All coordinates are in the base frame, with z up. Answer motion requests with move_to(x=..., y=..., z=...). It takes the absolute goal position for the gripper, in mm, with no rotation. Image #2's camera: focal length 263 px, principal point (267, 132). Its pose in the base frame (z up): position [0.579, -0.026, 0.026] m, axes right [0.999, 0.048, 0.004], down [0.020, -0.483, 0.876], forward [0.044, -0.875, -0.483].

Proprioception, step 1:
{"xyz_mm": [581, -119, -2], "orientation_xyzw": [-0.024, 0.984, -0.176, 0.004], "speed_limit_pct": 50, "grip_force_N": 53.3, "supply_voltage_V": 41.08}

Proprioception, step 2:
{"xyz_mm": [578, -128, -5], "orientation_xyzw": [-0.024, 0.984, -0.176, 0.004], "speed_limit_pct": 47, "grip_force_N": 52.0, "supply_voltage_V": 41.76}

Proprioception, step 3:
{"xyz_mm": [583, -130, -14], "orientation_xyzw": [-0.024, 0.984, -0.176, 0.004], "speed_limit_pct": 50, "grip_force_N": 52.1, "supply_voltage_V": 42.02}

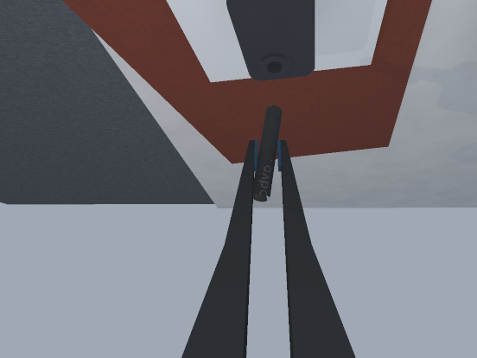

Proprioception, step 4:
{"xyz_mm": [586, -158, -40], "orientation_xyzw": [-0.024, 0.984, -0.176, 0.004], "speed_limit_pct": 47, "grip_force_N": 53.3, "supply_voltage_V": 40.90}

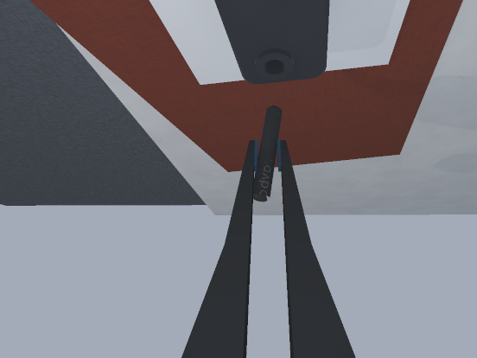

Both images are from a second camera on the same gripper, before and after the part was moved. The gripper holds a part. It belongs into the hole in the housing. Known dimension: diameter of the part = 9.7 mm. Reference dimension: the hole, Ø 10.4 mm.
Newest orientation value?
[-0.024, 0.984, -0.176, 0.004]
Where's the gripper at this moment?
[586, -158, -40]
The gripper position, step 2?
[578, -128, -5]
